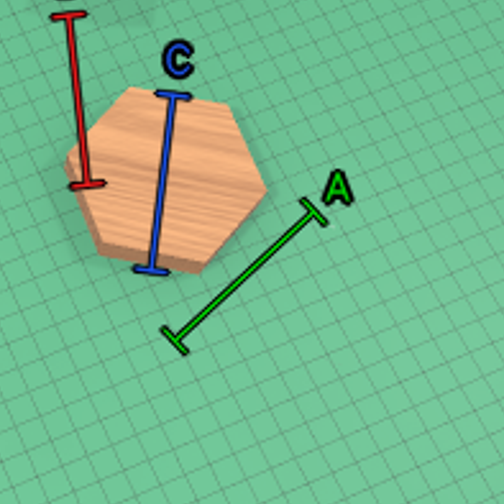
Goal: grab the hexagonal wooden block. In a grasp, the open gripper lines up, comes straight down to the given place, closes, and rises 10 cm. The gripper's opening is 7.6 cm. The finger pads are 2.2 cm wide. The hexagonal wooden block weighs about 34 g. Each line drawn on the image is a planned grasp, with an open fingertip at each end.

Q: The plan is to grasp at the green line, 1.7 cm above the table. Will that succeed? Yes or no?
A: No
